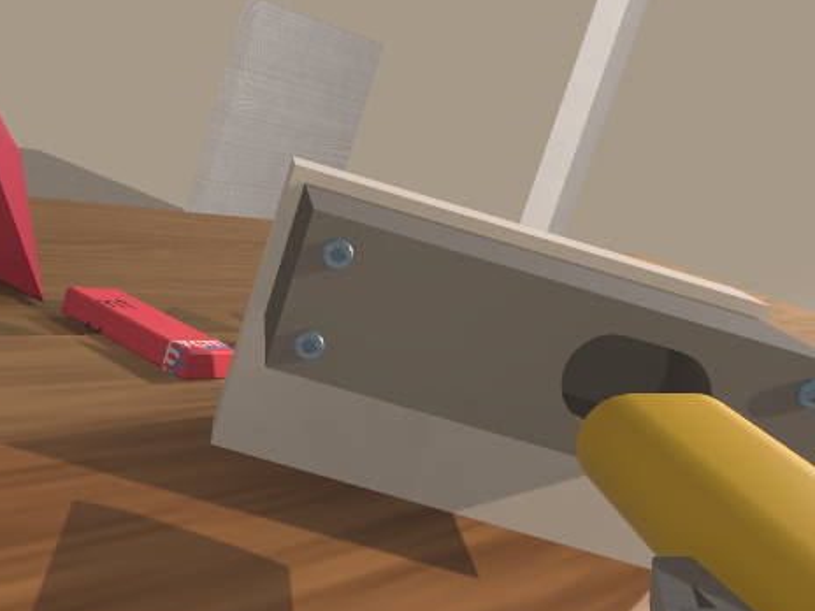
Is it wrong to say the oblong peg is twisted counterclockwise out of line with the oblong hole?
No
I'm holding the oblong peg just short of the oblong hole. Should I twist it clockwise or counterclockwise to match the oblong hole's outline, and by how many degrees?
Clockwise, 16.8 degrees.
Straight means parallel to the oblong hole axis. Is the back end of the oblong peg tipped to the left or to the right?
right
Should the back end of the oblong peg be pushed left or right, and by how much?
Left, 2.0°
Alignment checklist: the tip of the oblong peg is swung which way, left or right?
left
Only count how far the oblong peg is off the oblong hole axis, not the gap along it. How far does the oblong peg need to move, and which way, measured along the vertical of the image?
2.8 mm toward the top
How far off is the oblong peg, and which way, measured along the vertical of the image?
2.8 mm toward the bottom
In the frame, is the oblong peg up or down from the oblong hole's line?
It's down from the line in the frame.
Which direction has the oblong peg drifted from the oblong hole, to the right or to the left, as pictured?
It has drifted to the left.
